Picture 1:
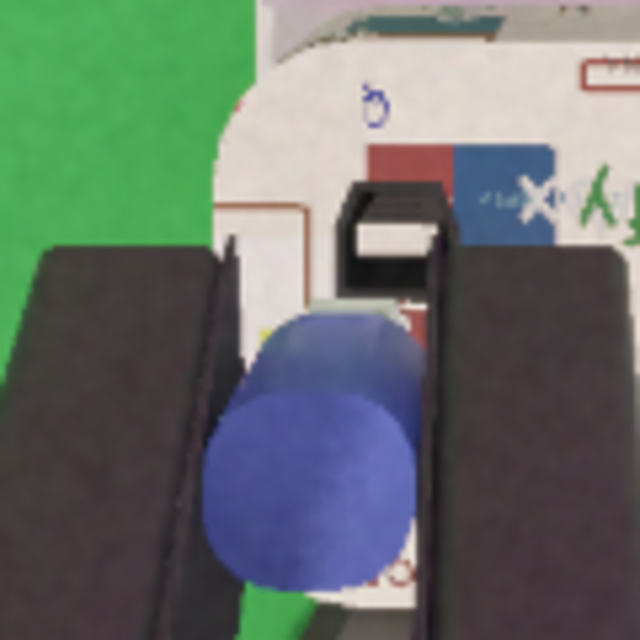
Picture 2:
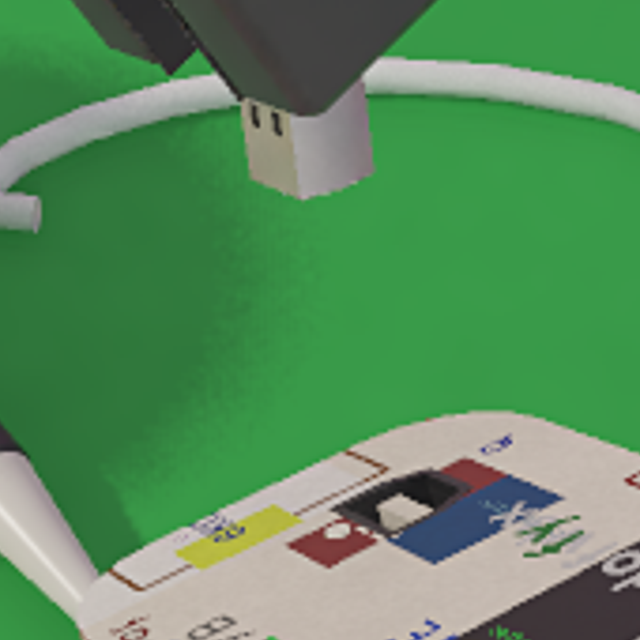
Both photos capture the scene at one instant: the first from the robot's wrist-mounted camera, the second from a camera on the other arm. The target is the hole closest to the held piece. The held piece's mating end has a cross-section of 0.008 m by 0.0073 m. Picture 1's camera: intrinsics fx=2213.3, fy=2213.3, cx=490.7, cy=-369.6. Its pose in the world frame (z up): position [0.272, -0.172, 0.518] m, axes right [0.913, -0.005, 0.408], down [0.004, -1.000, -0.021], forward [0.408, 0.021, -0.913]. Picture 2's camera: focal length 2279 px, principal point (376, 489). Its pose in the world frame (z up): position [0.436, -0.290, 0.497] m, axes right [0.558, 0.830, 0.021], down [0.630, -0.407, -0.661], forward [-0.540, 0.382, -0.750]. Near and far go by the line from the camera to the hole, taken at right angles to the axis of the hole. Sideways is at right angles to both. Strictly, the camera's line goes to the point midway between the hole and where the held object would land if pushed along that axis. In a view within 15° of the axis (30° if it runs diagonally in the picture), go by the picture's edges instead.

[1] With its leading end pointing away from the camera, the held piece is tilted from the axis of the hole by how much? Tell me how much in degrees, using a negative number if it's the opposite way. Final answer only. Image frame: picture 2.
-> 1.9
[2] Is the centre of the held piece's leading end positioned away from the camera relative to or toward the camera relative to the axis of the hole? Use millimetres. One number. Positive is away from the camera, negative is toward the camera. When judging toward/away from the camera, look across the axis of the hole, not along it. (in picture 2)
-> -1
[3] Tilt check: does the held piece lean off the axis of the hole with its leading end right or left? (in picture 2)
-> Left
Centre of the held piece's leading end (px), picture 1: (353, 356)
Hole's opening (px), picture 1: (396, 241)
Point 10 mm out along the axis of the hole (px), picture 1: (378, 275)
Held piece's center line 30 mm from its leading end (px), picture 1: (317, 464)
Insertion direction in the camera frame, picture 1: [0.09, 0.02, 1.00]
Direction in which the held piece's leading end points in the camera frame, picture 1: [0.00, 0.14, 0.99]
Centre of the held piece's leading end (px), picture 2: (316, 180)
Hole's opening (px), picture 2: (405, 500)
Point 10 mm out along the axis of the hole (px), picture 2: (374, 391)
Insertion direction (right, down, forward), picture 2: [0.25, 0.89, 0.39]
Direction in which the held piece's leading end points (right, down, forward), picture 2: [0.11, 0.90, 0.42]
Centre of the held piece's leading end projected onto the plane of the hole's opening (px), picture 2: (407, 504)
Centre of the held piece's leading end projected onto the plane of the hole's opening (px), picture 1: (408, 245)
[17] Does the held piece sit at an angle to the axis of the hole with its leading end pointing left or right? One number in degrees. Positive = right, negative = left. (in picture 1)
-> -1.6
